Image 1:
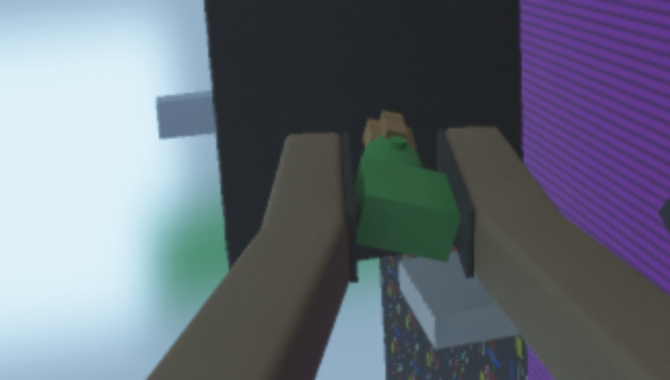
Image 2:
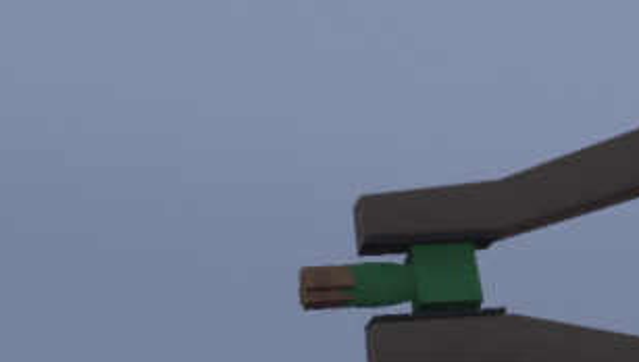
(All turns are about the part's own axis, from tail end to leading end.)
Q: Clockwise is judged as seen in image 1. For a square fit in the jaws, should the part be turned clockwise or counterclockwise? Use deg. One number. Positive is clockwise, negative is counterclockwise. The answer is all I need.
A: -15
